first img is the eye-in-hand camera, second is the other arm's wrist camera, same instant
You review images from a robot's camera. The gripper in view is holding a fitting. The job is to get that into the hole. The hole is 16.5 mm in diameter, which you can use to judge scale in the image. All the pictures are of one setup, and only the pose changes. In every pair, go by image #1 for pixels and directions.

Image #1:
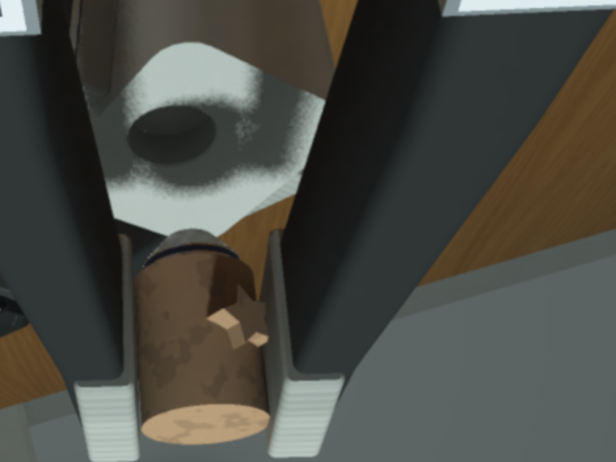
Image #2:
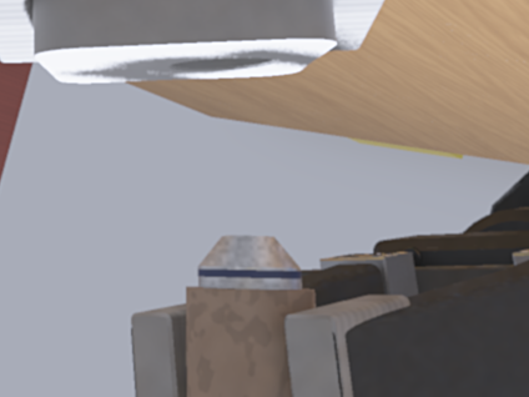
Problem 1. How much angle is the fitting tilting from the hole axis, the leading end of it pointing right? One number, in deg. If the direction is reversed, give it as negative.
1
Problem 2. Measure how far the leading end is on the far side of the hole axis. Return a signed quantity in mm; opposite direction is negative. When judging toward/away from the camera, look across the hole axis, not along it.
-5.1
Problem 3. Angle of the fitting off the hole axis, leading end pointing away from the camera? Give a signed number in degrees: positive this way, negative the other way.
-6
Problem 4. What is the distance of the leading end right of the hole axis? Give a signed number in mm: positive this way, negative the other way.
0.9

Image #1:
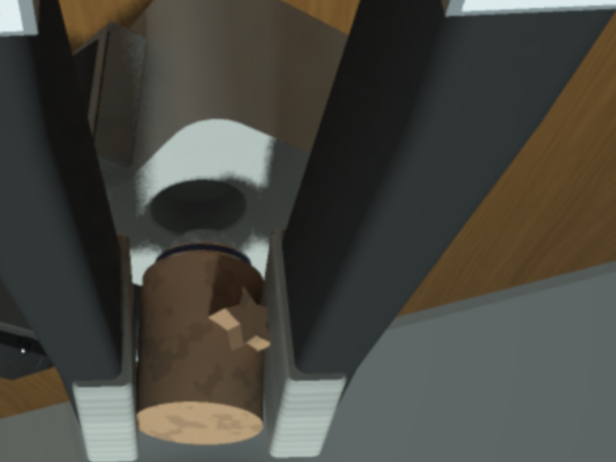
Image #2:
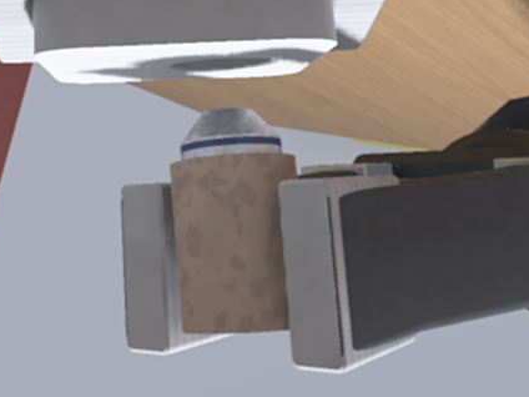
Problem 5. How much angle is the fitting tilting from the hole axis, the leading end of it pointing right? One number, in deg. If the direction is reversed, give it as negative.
5
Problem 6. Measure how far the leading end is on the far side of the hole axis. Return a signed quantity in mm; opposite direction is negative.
-1.6
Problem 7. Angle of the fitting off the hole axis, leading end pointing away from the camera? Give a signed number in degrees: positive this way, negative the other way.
-4
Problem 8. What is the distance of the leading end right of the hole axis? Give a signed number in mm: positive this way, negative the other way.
0.7

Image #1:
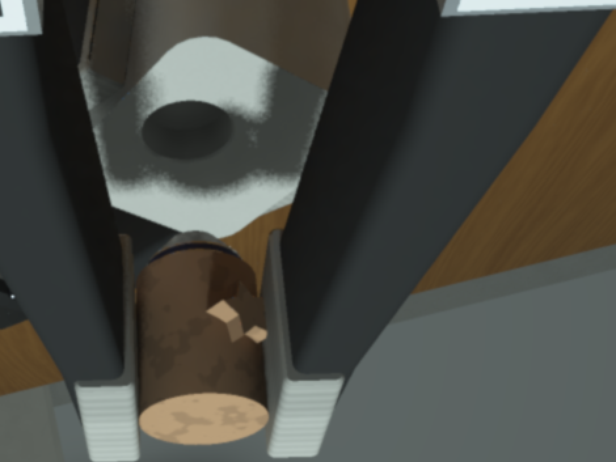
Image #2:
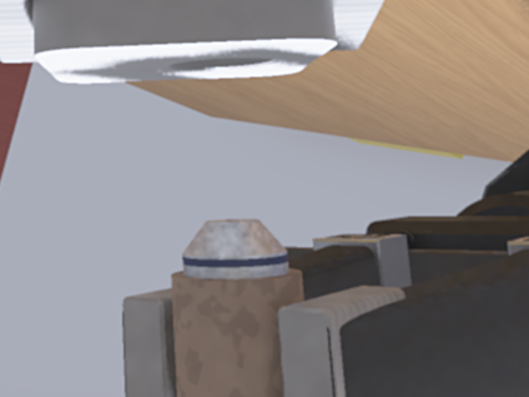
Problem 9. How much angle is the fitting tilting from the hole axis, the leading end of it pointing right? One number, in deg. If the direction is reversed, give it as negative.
0
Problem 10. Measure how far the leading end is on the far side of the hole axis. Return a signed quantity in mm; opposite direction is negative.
0.0
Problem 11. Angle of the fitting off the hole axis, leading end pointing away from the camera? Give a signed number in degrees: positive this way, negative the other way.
0
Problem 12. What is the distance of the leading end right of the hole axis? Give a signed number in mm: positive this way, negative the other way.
0.0
